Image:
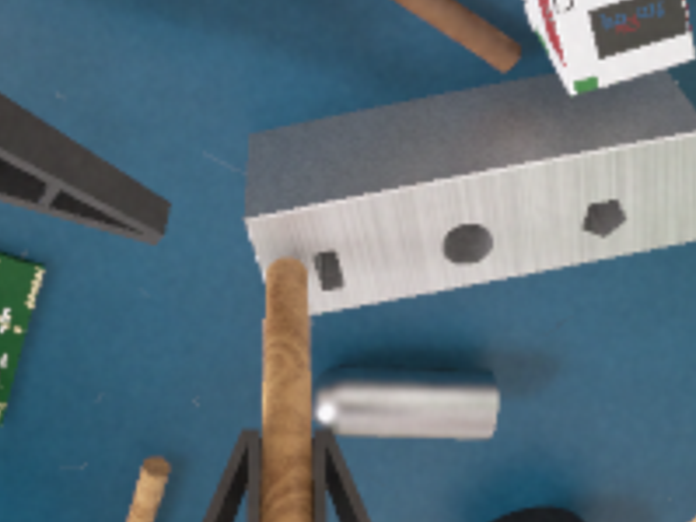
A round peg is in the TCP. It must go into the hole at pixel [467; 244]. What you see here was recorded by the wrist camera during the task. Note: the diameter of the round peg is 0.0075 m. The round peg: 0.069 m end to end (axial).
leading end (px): (287, 273)
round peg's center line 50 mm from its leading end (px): (286, 502)
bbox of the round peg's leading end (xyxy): [266, 257, 307, 289]
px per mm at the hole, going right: 5.4
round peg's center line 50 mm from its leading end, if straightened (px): (287, 501)
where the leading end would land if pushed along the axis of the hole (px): (287, 263)
